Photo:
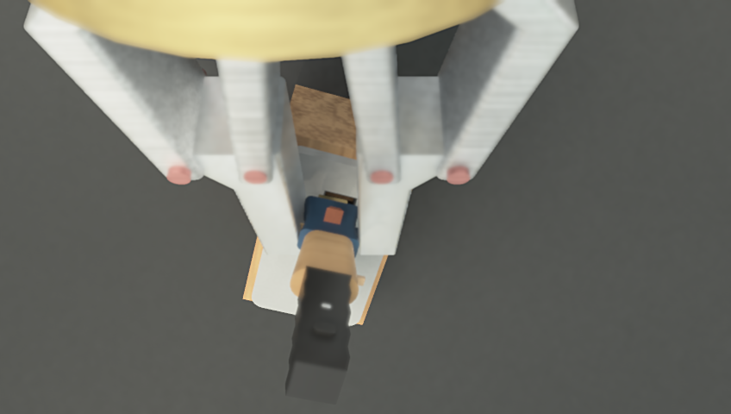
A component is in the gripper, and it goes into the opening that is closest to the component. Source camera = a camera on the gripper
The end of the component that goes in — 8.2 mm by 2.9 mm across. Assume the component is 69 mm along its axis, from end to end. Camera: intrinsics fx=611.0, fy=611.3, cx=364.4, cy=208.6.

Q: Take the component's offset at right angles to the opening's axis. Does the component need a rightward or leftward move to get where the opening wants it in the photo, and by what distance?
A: Rightward, 2.1 mm
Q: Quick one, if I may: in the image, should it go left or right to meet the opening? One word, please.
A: right
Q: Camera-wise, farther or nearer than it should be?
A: Nearer
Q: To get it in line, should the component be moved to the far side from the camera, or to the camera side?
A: To the far side from the camera, 0.8 mm.
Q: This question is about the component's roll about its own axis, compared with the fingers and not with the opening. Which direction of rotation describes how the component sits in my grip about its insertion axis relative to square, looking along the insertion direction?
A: Clockwise
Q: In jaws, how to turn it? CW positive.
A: -14°
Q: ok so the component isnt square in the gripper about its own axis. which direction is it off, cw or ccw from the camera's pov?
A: cw
